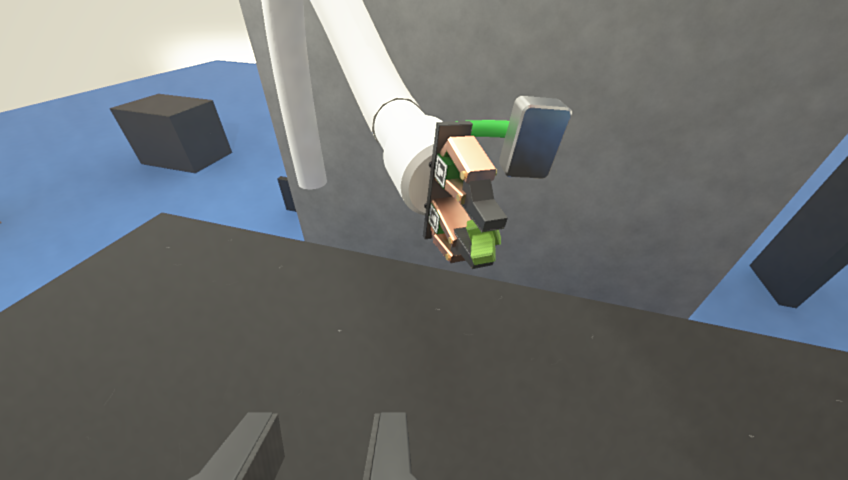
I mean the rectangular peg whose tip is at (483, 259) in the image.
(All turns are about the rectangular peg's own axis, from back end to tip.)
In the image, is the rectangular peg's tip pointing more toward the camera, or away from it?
Toward

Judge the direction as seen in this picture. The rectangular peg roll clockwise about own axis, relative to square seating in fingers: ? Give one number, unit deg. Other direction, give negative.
-27

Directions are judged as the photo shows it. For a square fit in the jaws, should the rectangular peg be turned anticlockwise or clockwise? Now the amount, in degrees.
27 degrees clockwise

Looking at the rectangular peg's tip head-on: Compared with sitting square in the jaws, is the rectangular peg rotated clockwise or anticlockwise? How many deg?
27 degrees anticlockwise

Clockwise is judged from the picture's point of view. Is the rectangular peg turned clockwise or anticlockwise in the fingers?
Anticlockwise
